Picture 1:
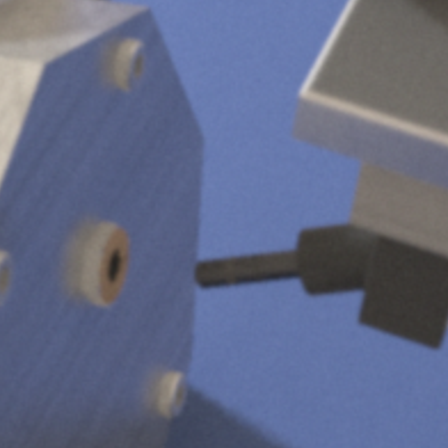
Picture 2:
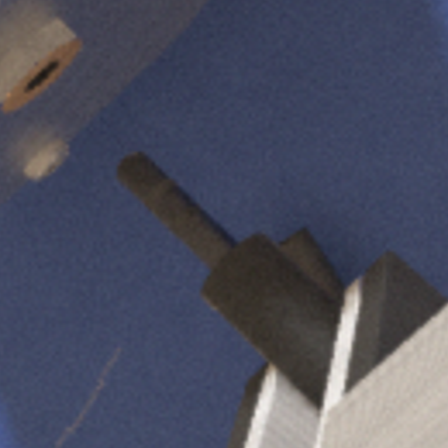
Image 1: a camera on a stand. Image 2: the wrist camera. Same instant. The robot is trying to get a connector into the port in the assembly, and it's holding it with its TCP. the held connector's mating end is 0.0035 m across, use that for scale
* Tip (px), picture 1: (197, 275)
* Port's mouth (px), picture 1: (114, 265)
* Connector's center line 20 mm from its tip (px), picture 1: (356, 256)
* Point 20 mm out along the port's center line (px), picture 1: (269, 293)
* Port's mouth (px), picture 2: (41, 75)
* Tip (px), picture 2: (127, 162)
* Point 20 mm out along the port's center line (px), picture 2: (200, 233)
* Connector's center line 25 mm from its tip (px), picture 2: (320, 347)
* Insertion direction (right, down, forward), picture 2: [-0.69, -0.71, -0.16]
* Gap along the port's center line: 10.8 mm
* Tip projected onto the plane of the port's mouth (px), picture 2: (39, 75)
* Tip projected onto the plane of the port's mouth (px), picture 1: (113, 260)
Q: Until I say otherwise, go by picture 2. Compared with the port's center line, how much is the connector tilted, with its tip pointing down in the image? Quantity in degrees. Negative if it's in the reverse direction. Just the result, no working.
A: +1
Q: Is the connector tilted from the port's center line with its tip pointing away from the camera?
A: Yes
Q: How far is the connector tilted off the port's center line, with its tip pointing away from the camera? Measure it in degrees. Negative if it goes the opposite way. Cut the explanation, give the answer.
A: +16
